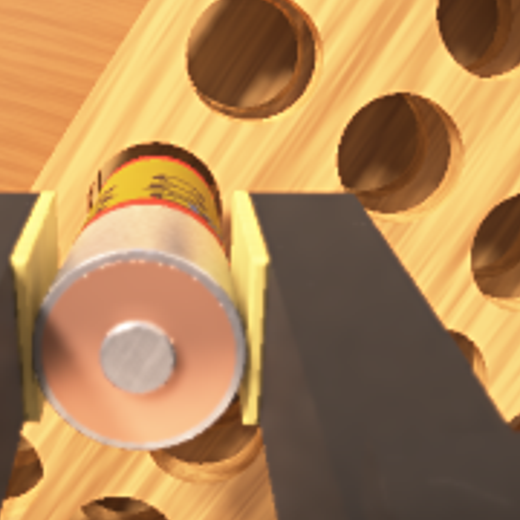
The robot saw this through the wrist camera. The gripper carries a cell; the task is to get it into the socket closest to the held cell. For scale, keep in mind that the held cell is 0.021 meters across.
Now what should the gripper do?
It's lined up and straight, so slide it straight in.
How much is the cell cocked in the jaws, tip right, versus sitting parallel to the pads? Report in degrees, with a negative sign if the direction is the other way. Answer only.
+1
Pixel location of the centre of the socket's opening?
(154, 208)
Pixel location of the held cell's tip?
(155, 214)
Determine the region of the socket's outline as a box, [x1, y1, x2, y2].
[87, 142, 222, 273]
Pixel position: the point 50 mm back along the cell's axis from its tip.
(145, 296)
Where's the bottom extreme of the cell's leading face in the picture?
(156, 272)
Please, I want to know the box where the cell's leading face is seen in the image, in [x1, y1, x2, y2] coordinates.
[96, 155, 215, 271]
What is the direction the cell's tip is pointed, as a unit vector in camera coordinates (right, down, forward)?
[0.01, -0.27, 0.96]
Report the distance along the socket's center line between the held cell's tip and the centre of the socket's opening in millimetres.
Unclear when looking along the axis: roughly 0 to 7 mm. A side view would settle it.
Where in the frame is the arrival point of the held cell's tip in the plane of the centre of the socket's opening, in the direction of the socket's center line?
(156, 214)
